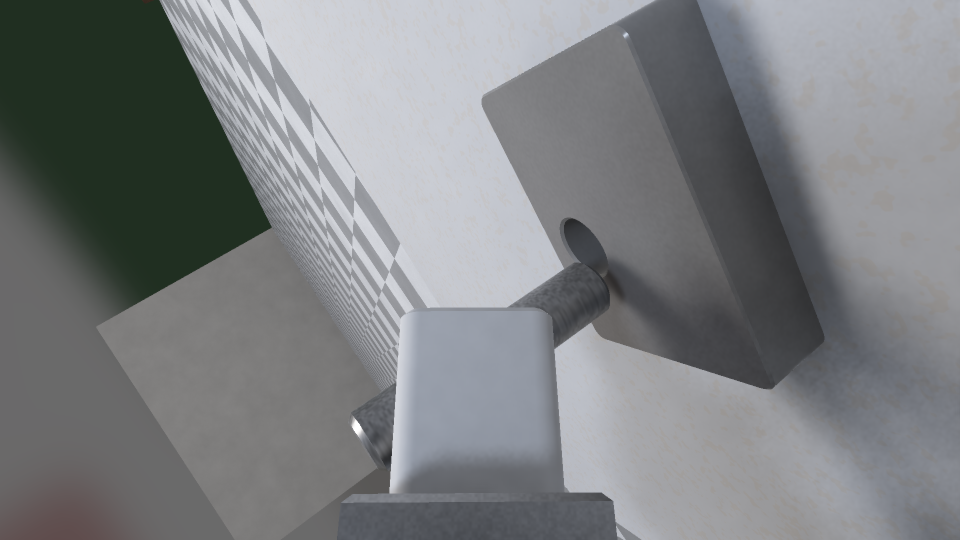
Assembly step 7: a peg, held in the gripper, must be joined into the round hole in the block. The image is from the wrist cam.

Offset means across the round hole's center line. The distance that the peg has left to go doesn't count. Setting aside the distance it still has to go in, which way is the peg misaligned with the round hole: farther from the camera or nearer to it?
Nearer
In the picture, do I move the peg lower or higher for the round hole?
Move it higher in the picture.
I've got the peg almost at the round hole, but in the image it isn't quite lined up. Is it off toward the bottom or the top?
bottom
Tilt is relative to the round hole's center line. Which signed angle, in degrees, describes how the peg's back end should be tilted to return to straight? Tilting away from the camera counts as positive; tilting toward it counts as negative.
+4°
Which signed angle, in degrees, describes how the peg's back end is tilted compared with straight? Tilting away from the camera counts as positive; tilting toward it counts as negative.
-4°
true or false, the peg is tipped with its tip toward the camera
false
